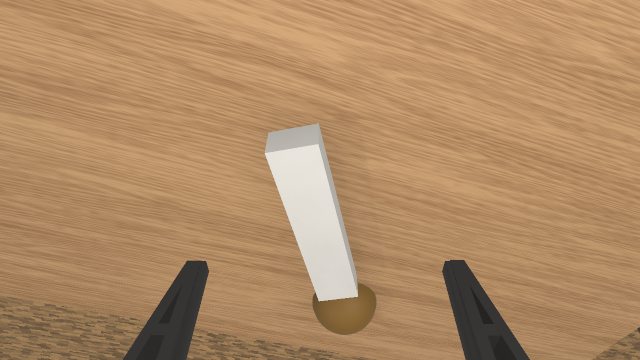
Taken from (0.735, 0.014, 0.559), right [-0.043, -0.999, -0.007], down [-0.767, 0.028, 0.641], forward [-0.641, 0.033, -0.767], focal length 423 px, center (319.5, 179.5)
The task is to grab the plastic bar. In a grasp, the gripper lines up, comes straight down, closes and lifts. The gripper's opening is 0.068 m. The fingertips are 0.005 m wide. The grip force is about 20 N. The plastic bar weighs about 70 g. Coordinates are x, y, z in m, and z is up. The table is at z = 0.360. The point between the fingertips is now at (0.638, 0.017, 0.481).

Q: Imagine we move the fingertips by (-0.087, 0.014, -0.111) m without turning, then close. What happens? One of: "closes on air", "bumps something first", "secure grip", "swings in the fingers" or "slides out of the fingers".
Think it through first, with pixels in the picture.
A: Open fingertips: (253, 213) and (362, 213)
Their height above the table: 0.010 m
Way in: clear.
The fingers overlap it by 0.009 m from their tips.
Width at the pads: 0.030 m
Once gripped, the pads press on it about 10° from head-on.
Weight: about 70 g
Center of mass: (318, 224), 0.011 m horizontally from the middle of where it's gripped
The pads can hold that.
Answer: secure grip

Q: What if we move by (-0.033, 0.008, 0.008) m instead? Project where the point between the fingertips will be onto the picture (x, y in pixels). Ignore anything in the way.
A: (303, 351)

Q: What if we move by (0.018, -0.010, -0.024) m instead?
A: (356, 163)

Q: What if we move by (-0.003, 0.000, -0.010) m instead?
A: (325, 245)
